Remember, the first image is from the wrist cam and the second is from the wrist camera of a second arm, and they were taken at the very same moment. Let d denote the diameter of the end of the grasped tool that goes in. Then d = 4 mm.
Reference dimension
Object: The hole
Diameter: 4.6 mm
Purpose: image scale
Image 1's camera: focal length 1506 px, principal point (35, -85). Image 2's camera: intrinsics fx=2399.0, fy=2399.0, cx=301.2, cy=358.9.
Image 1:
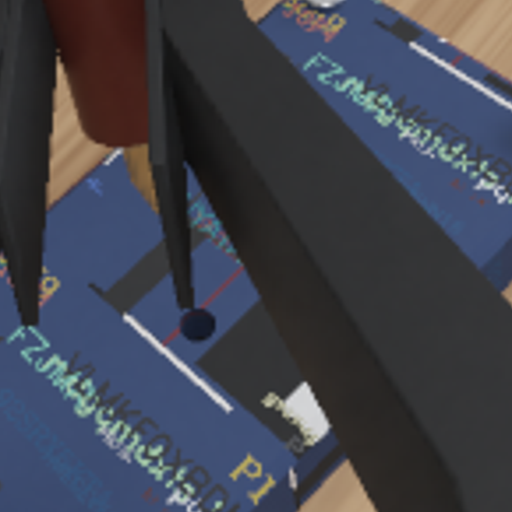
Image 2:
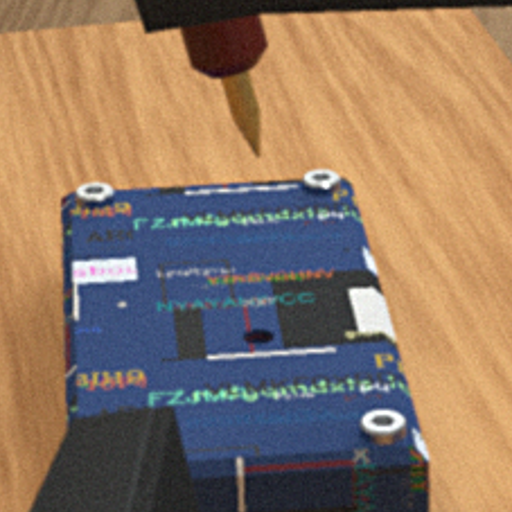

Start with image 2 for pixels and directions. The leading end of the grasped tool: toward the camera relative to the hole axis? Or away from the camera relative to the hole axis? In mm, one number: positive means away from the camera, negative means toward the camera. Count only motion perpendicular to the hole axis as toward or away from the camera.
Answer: -1

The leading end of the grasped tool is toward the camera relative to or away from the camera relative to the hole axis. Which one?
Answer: Toward

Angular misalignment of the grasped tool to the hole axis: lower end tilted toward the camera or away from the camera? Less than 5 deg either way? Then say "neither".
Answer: Toward

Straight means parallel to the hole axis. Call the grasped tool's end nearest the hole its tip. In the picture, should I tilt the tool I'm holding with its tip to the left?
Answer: Yes

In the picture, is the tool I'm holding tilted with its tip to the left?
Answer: No
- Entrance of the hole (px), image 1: (197, 324)
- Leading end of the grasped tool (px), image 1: (159, 214)
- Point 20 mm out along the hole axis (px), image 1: (175, 242)
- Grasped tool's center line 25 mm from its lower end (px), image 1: (109, 34)
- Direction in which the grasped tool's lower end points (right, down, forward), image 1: [0.24, 0.83, 0.51]
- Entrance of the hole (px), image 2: (258, 336)
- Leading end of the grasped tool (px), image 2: (258, 156)
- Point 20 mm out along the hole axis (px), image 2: (254, 210)
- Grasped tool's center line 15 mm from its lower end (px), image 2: (228, 53)
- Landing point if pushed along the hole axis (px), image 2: (263, 341)
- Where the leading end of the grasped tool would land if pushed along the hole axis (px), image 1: (192, 336)
